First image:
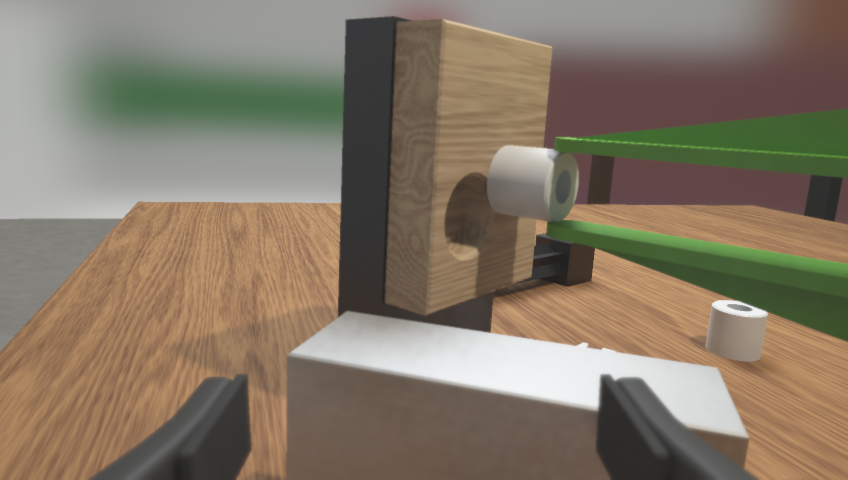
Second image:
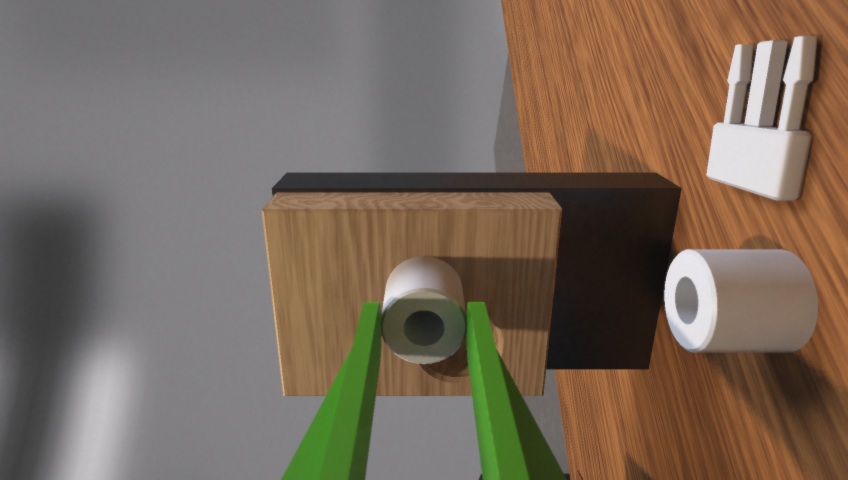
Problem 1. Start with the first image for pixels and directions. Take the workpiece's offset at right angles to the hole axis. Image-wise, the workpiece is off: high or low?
High

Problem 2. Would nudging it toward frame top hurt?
Yes

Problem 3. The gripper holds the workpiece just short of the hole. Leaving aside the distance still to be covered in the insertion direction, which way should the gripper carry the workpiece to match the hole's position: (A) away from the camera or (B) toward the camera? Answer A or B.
B
